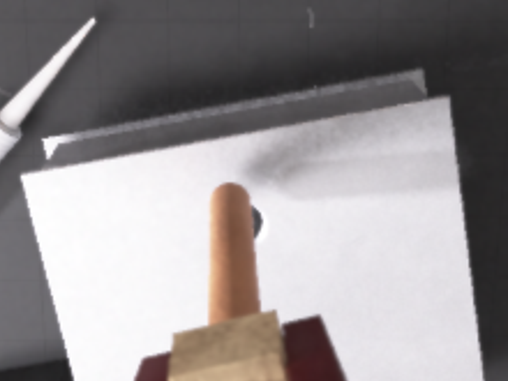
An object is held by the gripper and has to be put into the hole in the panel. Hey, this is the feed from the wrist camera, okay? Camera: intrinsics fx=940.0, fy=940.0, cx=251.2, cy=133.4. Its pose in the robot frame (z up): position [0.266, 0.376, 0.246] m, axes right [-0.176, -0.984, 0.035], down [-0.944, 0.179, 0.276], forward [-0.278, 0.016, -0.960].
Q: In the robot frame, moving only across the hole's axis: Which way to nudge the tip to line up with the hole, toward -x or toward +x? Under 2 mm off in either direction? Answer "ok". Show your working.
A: Move to the right ≈ 2.0 mm, along [-0.14, -0.99, 0.00]
Move away from the viewer ≈ 9.5 mm, along [-0.99, 0.14, 0.00]
x: 2.0 × -0.14 + 9.5 × -0.99 = -9.7 mm
=> -x
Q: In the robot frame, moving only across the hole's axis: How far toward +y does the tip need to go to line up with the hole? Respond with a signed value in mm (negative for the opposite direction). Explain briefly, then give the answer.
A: Move to the right ≈ 2.0 mm, along [-0.14, -0.99, 0.00]
Move away from the viewer ≈ 9.5 mm, along [-0.99, 0.14, 0.00]
y: 2.0 × -0.99 + 9.5 × 0.14 = -0.6 mm
=> -0.6
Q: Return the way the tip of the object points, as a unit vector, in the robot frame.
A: [0.03, 0.00, -1.00]
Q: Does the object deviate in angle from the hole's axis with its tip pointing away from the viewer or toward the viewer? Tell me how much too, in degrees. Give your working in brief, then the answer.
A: If it were straight, the object would be seen about 20° from end-on
It's seen about 22° from end-on
Its tail end leans 22 - 20 = 2° away from the viewer, so its tip points toward the viewer
=> 2 degrees toward
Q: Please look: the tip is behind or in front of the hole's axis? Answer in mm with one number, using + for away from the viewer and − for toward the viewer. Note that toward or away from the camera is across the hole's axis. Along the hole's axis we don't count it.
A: -9.5
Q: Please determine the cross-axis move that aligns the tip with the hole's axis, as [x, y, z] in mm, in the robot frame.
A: [-9.7, -0.7, 0.0]
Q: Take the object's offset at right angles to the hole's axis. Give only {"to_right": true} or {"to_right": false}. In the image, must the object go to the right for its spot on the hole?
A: {"to_right": true}
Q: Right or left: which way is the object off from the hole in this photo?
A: It's off to the left.
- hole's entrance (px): (239, 225)
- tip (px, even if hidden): (230, 200)
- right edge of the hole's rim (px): (263, 224)
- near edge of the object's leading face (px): (229, 183)
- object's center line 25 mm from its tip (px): (231, 245)
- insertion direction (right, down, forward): [-0.03, -0.28, 0.96]
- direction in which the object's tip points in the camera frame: [-0.04, -0.30, 0.95]
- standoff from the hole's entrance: 8.4 mm
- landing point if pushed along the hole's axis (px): (229, 188)
